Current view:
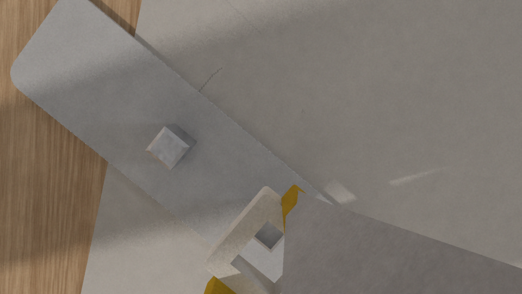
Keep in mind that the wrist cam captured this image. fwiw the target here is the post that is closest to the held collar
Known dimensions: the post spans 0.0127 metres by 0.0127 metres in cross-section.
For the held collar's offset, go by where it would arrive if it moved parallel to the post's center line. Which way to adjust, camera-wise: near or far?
Near.

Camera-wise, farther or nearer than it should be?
Farther

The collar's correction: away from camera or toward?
Toward the camera.

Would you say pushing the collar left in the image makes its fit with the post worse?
No

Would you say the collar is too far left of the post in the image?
No

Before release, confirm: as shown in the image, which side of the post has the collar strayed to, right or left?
Right
